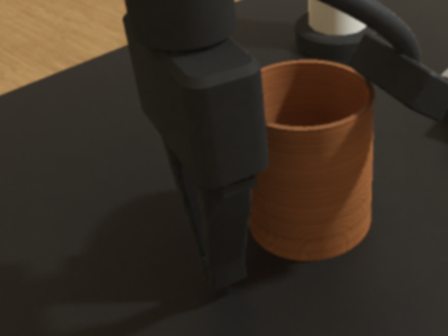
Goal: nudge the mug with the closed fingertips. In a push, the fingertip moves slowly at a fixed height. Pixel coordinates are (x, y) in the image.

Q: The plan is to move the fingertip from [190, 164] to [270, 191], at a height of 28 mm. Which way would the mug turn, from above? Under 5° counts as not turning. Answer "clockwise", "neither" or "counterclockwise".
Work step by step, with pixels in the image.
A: In the image, it goes mostly right.
The center of mass is at [299, 170]. Projected to the push's height, it's at [300, 188].
The push's line passes below the center of mass.
Pushing right, below the center of mass, turns it counterclockwise.
Answer: counterclockwise
